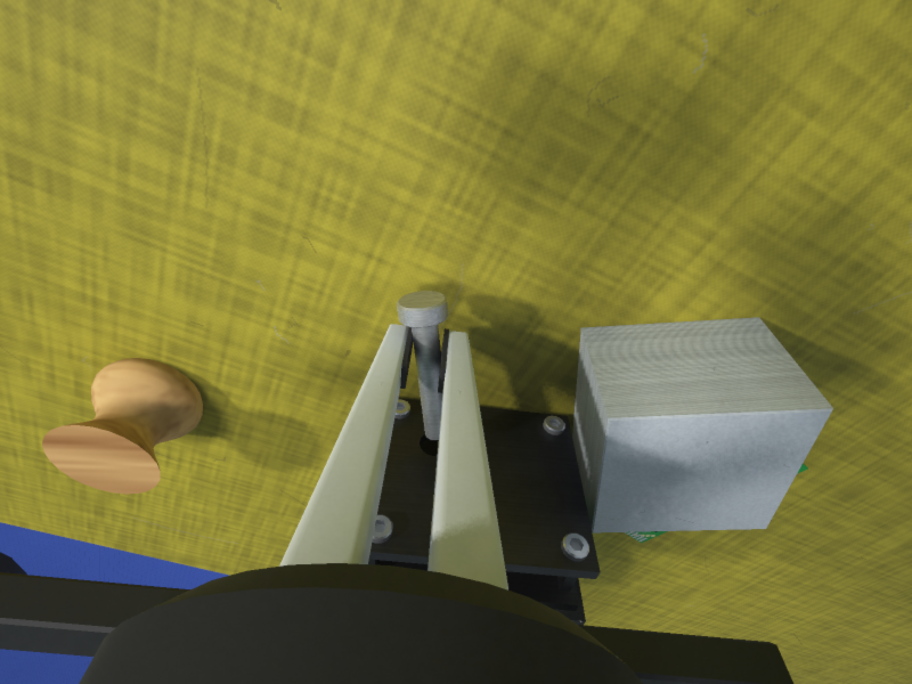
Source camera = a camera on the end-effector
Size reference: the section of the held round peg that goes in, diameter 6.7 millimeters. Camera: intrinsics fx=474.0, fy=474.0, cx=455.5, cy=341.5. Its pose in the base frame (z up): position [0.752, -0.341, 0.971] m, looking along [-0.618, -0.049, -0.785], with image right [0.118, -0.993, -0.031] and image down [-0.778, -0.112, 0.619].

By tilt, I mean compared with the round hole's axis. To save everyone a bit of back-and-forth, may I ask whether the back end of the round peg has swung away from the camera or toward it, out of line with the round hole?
Away
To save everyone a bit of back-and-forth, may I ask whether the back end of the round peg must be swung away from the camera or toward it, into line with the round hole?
Toward
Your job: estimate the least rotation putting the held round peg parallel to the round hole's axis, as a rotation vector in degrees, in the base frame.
[0, -11, -11]
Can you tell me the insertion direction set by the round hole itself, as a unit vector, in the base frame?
[-1.00, 0.00, 0.00]
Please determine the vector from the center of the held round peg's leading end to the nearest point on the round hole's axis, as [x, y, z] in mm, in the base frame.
[0.0, 0.1, -2.9]
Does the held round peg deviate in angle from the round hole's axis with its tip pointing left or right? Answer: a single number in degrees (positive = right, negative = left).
11.9
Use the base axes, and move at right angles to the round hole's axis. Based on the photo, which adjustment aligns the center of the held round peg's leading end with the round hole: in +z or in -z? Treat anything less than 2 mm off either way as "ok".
-z
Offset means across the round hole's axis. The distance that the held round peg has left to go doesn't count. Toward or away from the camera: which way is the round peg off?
Toward the camera
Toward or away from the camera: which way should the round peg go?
Away from the camera
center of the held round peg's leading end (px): (437, 432)
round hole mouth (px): (434, 443)
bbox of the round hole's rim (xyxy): [419, 431, 450, 456]
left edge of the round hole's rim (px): (419, 441)
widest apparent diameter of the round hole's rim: 31 px
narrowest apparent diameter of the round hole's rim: 24 px
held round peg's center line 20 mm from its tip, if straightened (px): (444, 380)
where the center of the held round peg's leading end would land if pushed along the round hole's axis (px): (434, 451)
